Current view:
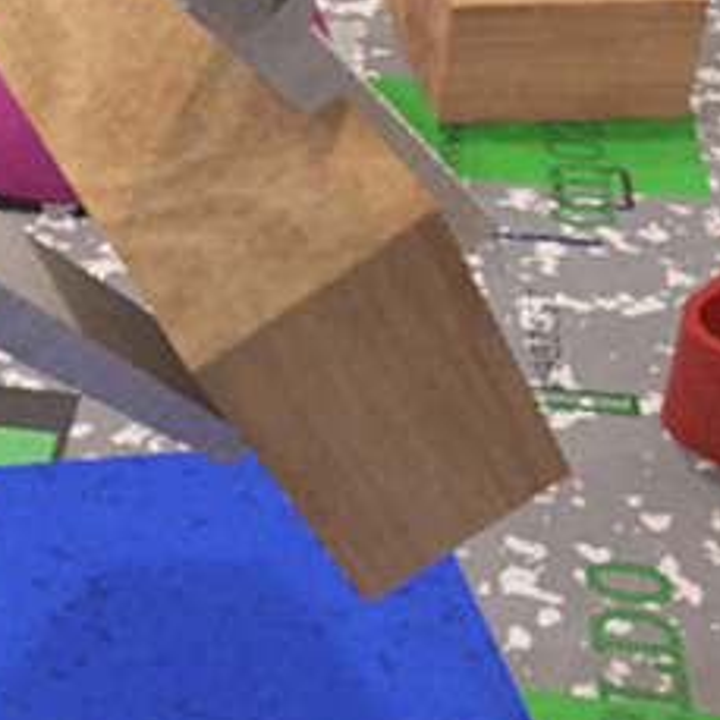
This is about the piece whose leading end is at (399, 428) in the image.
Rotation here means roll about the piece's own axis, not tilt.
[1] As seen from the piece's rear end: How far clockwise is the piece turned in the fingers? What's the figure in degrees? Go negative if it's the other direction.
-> -14

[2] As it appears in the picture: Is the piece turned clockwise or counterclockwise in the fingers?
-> Clockwise
